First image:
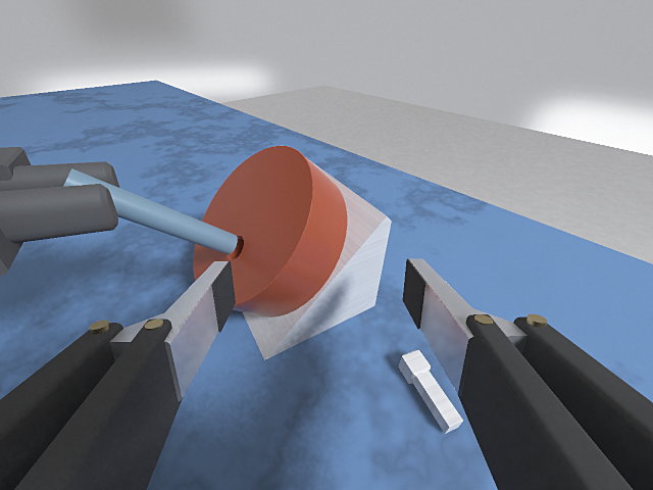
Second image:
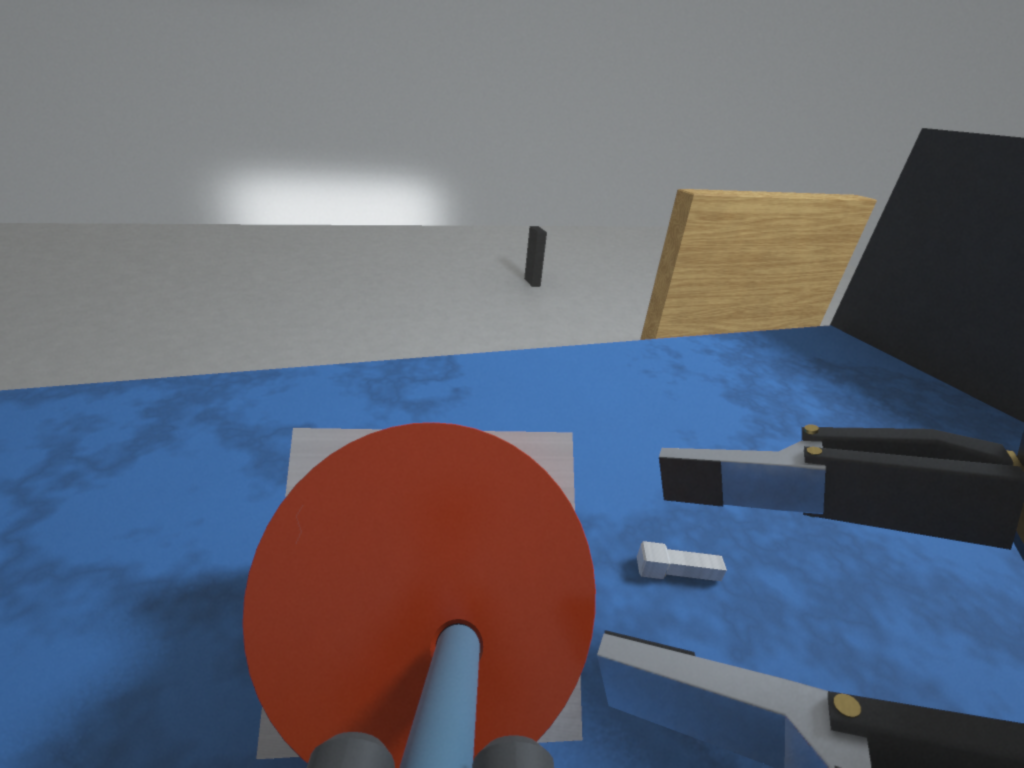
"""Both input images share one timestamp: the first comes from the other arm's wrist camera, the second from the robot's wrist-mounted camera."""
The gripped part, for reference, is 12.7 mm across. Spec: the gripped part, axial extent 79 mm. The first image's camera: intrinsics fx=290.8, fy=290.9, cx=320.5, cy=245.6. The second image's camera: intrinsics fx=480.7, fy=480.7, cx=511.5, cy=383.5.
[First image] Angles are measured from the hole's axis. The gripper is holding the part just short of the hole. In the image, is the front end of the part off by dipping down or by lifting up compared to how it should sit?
up
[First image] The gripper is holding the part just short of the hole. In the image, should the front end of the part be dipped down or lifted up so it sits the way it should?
down
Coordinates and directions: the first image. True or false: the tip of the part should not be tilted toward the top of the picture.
True
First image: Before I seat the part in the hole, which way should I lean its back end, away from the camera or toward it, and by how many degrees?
Toward the camera, by 5 degrees.
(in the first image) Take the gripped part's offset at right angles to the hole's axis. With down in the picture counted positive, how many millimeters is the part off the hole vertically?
-0.8 mm
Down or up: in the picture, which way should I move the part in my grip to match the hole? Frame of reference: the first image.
down
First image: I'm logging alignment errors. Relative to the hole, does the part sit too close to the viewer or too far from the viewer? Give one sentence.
It sits too close to the viewer.
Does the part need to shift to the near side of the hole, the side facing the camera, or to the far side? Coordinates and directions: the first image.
far
